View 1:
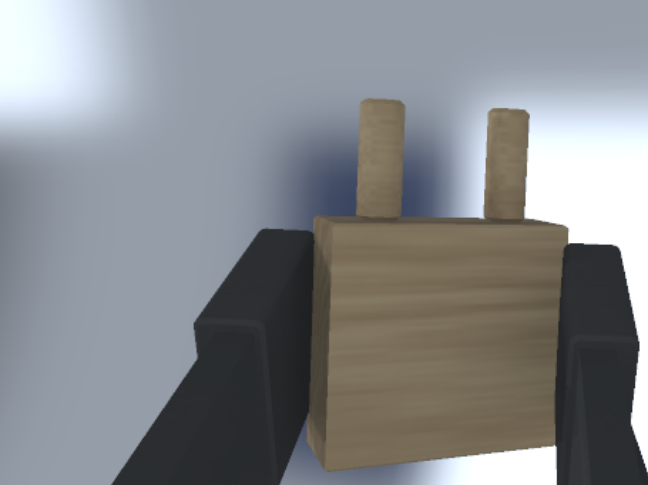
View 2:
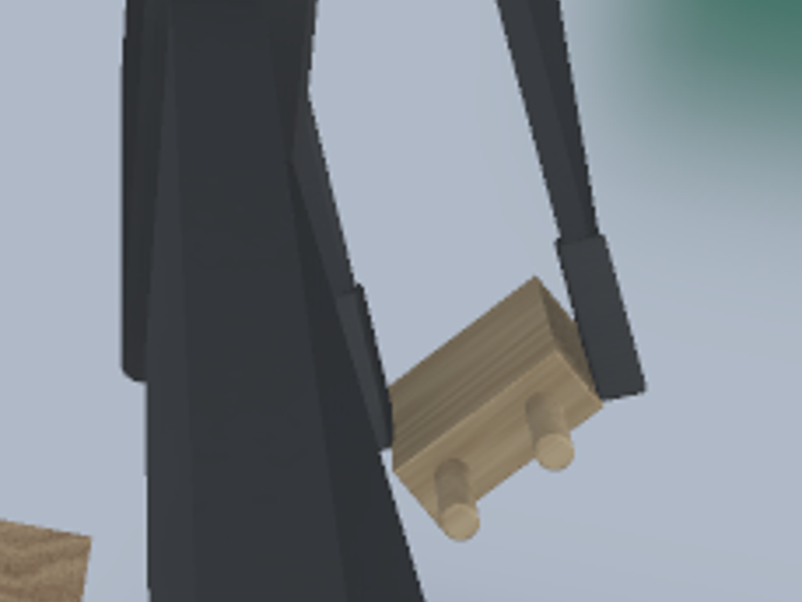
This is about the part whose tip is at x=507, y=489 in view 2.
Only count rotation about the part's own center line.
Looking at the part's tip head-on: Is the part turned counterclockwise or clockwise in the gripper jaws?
Counterclockwise
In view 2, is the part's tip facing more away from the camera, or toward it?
Toward
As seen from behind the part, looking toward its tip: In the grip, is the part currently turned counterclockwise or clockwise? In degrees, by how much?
25 degrees clockwise
